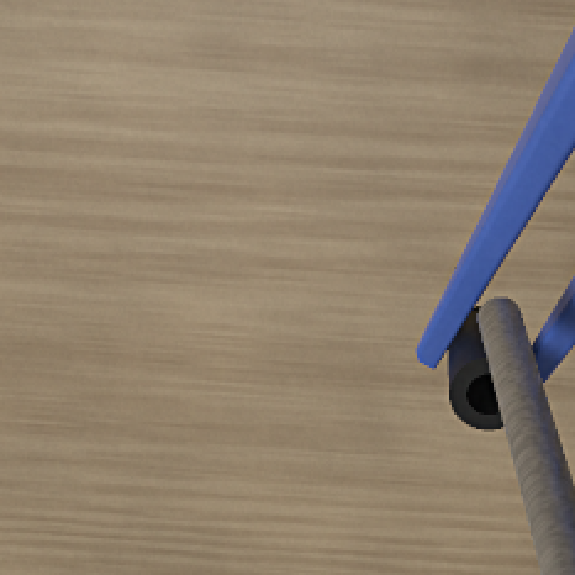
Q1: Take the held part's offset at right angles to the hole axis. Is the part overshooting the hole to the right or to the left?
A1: right
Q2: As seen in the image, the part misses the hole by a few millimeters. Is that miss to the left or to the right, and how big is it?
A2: To the right, 4 mm
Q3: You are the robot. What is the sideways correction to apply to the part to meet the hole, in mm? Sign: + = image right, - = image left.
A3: -4 mm
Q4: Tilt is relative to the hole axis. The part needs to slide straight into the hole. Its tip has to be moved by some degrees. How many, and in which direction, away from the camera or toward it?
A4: 7.8 degrees, away from the camera.
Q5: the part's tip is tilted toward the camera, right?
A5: yes
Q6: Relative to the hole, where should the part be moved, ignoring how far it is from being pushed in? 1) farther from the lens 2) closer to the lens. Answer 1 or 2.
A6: 1
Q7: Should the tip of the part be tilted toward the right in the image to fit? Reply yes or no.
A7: yes
